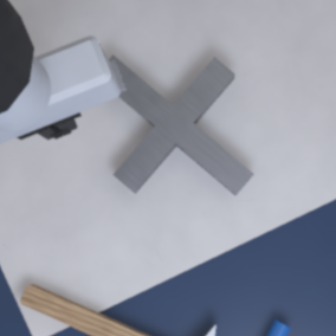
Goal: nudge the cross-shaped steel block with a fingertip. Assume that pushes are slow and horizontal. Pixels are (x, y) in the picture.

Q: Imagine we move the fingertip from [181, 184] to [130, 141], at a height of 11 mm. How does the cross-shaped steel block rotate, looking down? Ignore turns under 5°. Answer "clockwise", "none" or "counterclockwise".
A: clockwise
